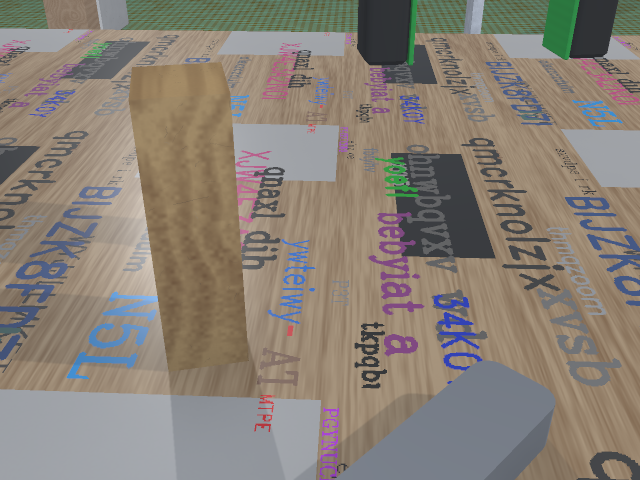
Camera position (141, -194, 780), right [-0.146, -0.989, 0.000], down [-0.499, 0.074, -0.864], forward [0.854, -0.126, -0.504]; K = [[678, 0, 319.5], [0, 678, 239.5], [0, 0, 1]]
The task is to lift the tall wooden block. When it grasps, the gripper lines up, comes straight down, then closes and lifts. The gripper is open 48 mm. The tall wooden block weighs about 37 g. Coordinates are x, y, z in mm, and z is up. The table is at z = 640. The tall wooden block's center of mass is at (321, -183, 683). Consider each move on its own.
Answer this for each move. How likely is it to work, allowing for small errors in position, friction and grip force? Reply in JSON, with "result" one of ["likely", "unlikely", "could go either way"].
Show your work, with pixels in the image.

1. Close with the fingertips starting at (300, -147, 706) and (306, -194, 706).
Open fingertips: (35, 194) and (228, 172)
Their height above the table: 66 mm
Way in: a finger hits the tall wooden block at (222, 87).
Answer: {"result": "unlikely"}

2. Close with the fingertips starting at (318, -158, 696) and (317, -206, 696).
Open fingertips: (100, 193) and (271, 183)
Their height above the table: 56 mm
Way in: clear.
The fingers overlap it by 30 mm from their tips.
Width at the pads: 25 mm
Once gripped, the pads press on it head-on.
Weight: about 37 g
Center of mass: (193, 222), 3 mm horizontally from the middle of where it's gripped
The pads can hold that.
Answer: {"result": "likely"}

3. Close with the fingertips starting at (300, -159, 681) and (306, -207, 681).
Open fingertips: (104, 272) and (279, 247)
Their height above the table: 41 mm
Way in: clear.
The fingers overlap it by 45 mm from their tips.
Width at the pads: 24 mm
Once gripped, the pads press on it head-on.
Weight: about 37 g
Center of mass: (193, 222), 13 mm horizontally from the middle of where it's gripped
The pads can hold that.
Answer: {"result": "likely"}
